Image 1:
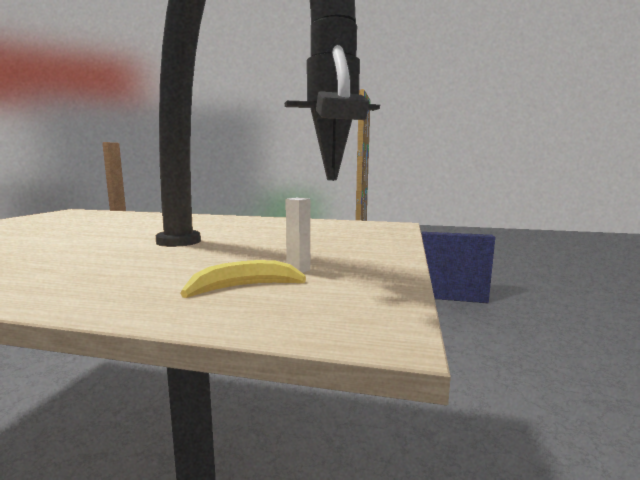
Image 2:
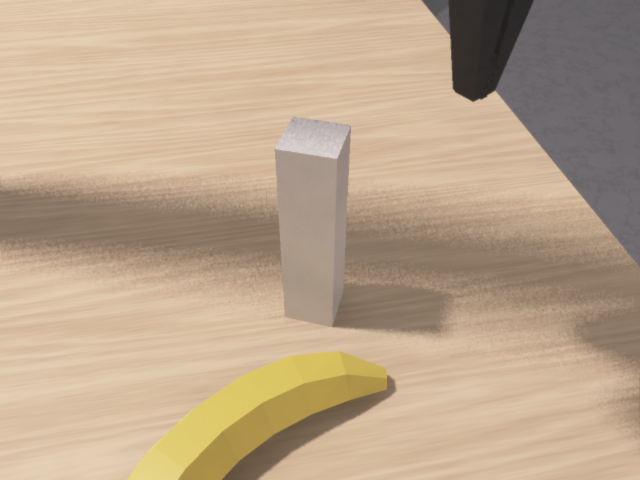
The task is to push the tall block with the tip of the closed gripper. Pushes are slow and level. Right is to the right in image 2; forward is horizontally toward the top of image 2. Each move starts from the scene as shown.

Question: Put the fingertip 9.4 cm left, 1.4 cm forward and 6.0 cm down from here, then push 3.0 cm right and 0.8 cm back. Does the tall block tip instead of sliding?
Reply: Yes.

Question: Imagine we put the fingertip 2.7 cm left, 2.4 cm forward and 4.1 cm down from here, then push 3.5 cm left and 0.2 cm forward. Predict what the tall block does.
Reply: It starts to tip over.
